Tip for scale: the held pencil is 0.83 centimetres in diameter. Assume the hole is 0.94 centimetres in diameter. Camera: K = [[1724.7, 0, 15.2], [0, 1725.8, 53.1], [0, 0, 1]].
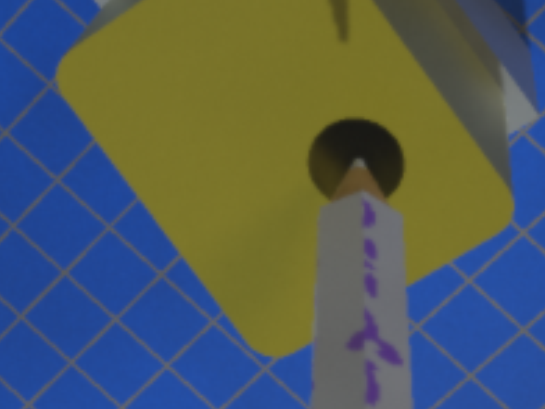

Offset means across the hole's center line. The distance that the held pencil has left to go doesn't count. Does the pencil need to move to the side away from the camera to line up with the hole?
Yes

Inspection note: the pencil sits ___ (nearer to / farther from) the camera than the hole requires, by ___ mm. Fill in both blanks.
Nearer to, 1.8 mm

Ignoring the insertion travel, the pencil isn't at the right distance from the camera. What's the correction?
Move it farther from the camera.

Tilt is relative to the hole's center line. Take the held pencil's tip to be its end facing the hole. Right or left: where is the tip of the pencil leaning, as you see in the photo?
left

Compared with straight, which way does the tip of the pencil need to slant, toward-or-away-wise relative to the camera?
Away from the camera
